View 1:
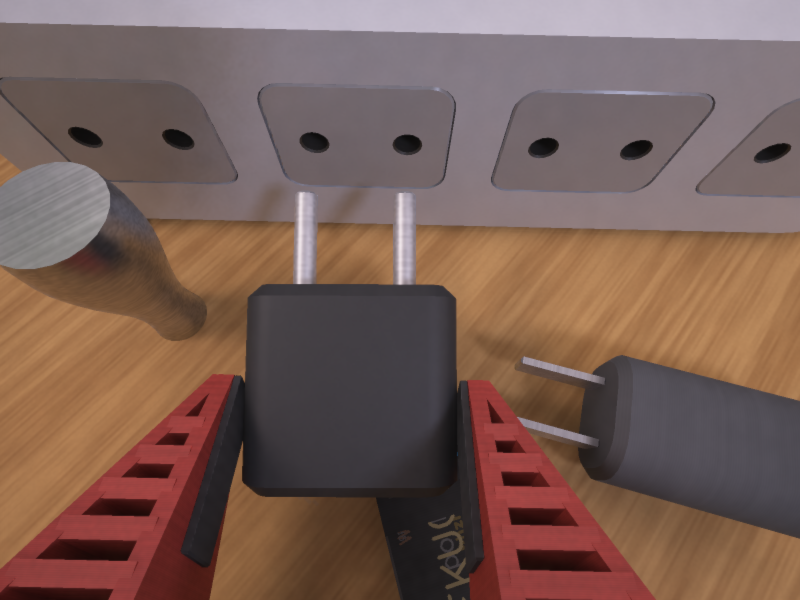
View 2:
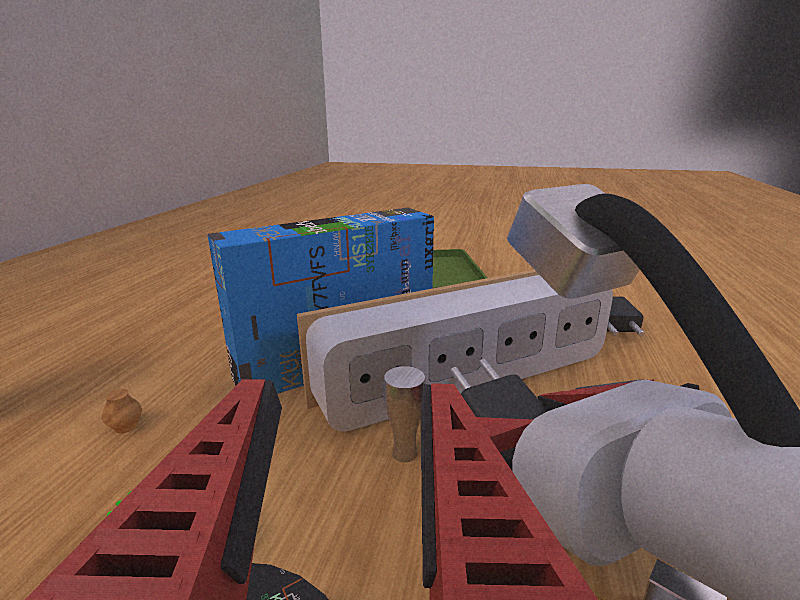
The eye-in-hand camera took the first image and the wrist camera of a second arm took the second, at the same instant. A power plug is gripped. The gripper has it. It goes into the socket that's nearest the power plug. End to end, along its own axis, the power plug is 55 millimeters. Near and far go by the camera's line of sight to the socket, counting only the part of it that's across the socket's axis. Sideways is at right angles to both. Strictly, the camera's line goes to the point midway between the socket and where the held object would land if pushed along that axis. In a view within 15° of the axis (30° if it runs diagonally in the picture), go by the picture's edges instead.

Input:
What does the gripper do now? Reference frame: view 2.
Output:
Swing the power plug's tail end 11 degrees up in the image and 13 degrees towards the camera, pivoting on its tip. Then guide it straight in.
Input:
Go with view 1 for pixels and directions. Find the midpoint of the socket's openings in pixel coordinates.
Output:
[360, 144]
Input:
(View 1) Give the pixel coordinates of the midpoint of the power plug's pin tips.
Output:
[355, 193]
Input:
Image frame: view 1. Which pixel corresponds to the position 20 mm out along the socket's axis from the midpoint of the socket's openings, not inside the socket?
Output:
[355, 228]
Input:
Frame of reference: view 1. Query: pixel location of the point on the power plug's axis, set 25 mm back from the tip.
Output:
[354, 322]
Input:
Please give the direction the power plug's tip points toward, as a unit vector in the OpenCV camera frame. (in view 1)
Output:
[0.00, -1.00, 0.08]
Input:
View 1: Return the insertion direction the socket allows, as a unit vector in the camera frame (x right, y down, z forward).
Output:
[0.02, -0.93, 0.38]
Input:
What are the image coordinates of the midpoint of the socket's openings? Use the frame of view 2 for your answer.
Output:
[456, 355]
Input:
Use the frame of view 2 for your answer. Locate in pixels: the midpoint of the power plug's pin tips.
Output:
[467, 364]
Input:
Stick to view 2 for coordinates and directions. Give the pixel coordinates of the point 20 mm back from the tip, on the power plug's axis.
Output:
[487, 391]
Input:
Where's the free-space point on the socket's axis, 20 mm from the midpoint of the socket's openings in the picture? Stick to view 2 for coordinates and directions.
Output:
[476, 371]
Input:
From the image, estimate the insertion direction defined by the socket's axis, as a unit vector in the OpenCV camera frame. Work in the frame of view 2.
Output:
[-0.43, -0.35, 0.83]
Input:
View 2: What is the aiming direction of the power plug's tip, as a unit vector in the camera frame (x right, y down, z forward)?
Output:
[-0.43, -0.61, 0.67]
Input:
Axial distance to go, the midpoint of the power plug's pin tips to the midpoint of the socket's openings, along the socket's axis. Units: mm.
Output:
12.3 mm
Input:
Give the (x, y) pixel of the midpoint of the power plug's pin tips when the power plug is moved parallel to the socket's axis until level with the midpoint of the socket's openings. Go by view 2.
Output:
[455, 355]
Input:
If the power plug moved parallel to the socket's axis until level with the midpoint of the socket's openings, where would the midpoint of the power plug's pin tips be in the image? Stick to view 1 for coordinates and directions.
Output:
[359, 143]
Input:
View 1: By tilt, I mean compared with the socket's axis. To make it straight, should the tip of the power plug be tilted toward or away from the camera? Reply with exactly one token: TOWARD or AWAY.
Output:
AWAY
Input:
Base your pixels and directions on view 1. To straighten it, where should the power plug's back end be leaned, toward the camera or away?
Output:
It should be leaned toward the camera.
